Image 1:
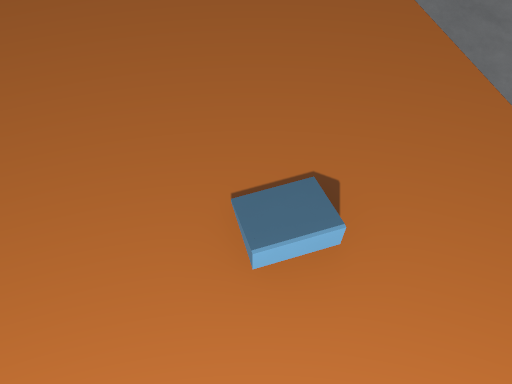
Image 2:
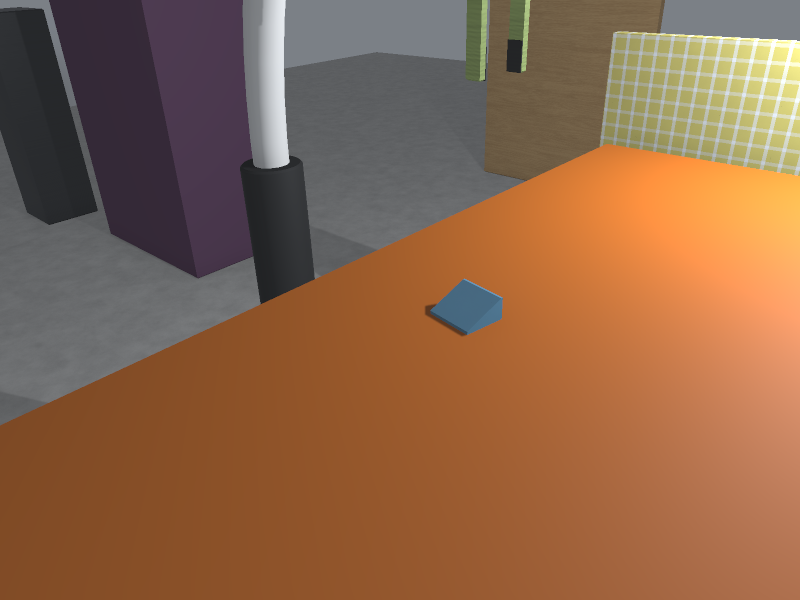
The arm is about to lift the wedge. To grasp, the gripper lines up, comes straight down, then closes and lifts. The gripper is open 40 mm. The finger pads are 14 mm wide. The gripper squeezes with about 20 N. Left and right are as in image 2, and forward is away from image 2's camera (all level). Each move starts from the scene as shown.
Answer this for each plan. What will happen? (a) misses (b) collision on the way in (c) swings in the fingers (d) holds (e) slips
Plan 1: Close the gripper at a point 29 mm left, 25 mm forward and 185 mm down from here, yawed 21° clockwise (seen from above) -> a
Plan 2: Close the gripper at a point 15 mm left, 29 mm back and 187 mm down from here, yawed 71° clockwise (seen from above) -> e
